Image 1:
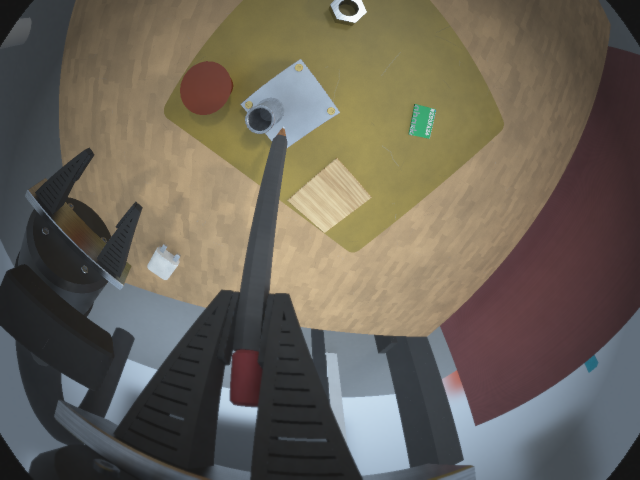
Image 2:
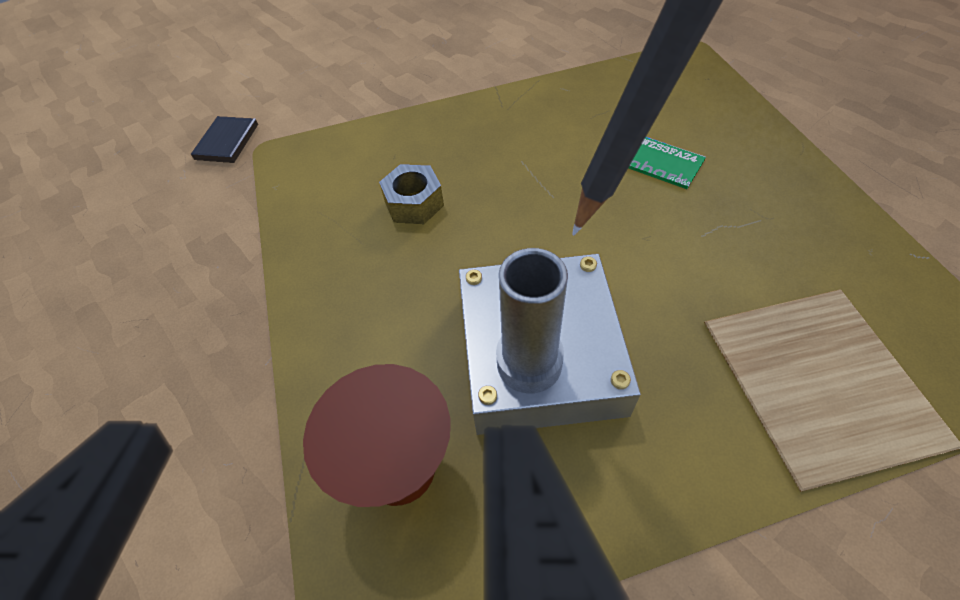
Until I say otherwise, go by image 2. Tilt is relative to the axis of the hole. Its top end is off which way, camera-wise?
Toward the camera.
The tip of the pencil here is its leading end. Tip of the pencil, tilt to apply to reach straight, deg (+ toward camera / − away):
6°
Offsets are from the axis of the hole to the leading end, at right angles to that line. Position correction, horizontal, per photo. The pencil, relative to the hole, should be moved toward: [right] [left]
Left
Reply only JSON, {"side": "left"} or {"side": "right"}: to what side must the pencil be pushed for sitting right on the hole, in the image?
{"side": "left"}
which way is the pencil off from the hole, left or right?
right
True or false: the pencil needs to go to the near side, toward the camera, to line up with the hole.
True
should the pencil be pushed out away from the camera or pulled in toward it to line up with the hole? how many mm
pulled in toward the camera, 12 mm
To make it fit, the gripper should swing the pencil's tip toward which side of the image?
Right
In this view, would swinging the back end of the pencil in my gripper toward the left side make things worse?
No
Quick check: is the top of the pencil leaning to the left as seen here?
No.
